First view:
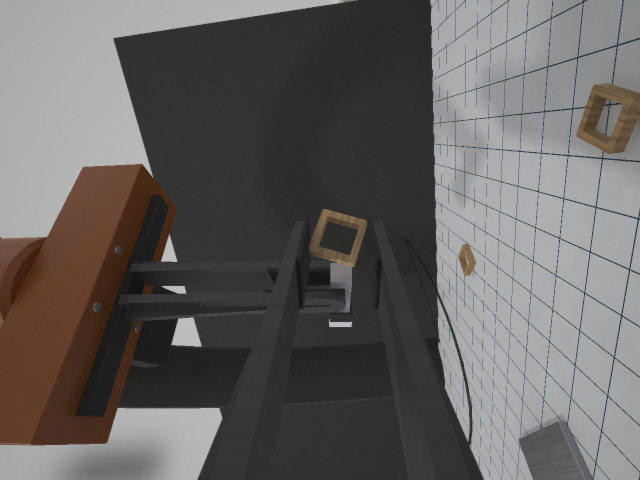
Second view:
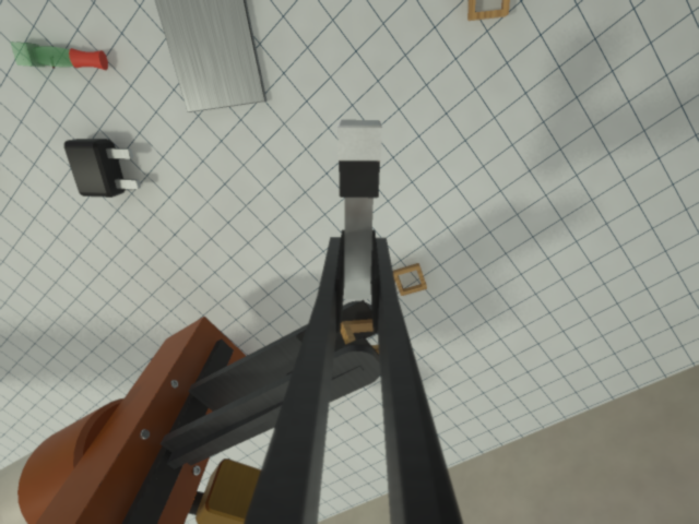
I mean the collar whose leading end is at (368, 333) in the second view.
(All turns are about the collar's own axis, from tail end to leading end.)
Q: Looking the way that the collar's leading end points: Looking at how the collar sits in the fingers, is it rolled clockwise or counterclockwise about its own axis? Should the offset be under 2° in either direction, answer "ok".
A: clockwise
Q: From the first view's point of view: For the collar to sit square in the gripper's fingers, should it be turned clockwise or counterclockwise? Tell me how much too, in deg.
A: 18° counterclockwise
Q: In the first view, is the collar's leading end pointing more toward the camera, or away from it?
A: away
